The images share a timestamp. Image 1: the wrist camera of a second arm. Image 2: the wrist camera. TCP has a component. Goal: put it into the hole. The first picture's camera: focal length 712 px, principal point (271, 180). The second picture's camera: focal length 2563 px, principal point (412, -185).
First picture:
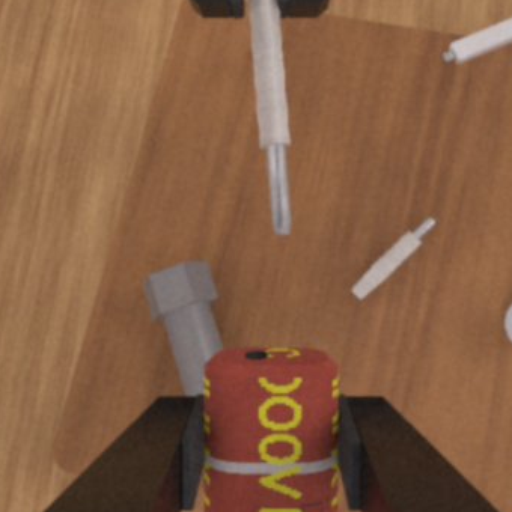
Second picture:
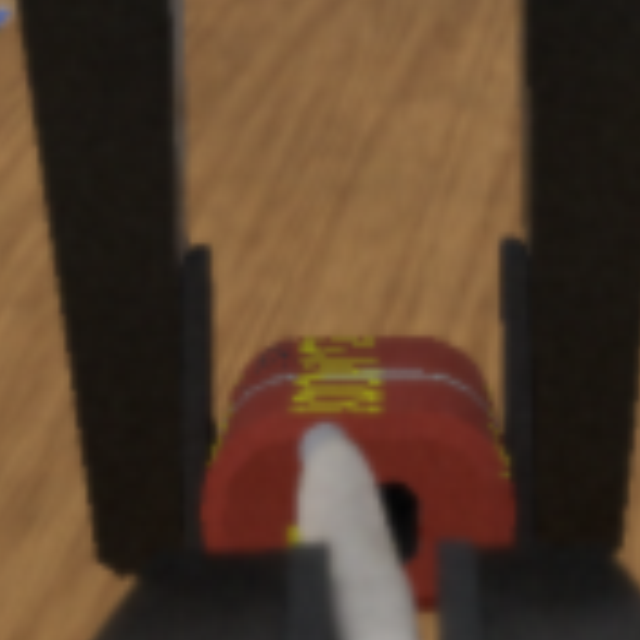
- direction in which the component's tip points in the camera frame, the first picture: [0.08, 1.00, -0.04]
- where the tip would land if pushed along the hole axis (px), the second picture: (331, 393)
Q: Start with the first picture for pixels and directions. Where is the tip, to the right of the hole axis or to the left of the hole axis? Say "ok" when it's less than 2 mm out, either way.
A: right
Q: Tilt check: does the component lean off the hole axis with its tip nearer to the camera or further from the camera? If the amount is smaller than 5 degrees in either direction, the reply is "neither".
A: neither
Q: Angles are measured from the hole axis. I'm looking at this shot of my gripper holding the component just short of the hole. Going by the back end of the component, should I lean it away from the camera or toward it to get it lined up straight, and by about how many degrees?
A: Toward the camera, 3°
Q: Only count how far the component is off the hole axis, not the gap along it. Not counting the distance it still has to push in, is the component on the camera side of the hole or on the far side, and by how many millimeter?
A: On the camera side, 9.1 mm.
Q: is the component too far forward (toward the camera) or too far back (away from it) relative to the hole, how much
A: too far forward, 9.1 mm
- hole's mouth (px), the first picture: (256, 355)
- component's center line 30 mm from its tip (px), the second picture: (363, 621)
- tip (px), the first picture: (282, 233)
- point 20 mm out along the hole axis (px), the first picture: (256, 232)
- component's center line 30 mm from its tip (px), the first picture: (266, 37)
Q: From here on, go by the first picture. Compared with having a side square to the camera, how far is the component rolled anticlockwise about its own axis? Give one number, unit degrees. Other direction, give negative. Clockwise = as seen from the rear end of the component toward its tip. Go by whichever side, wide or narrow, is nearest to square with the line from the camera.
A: 5
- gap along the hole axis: 20.7 mm
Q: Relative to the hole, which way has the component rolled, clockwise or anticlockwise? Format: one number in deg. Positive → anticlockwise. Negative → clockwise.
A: 5
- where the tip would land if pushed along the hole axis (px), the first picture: (282, 370)
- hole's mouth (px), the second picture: (393, 524)
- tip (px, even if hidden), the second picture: (325, 458)
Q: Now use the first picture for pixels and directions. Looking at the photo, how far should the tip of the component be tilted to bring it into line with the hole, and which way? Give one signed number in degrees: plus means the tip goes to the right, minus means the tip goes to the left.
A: -5°
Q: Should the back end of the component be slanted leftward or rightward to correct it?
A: It should be slanted rightward.
